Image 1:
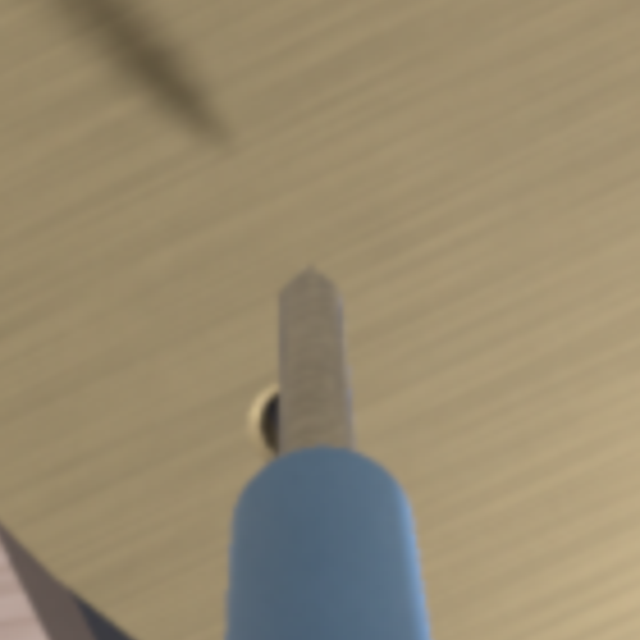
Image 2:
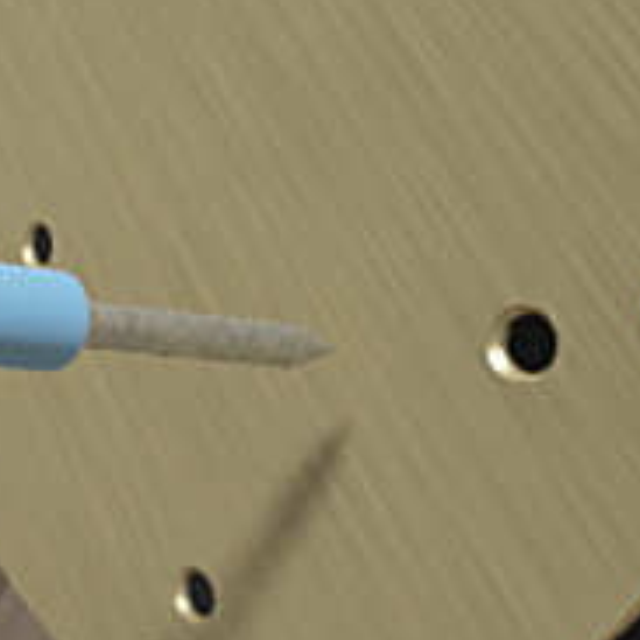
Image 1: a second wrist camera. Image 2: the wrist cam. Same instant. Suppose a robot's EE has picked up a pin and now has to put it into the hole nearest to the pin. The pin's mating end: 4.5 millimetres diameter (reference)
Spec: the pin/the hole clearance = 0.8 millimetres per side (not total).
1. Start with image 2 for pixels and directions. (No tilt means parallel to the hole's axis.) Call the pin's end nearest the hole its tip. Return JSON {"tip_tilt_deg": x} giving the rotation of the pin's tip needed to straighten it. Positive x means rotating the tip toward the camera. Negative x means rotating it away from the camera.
{"tip_tilt_deg": 9}
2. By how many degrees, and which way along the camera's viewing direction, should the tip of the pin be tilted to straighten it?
9° toward the camera
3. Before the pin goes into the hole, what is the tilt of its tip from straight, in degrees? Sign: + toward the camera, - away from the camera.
-9°
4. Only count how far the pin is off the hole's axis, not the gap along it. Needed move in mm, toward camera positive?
14.5 mm
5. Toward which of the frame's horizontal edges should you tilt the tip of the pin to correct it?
Toward the top edge
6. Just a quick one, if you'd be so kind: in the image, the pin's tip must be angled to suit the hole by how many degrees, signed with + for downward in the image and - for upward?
-6°
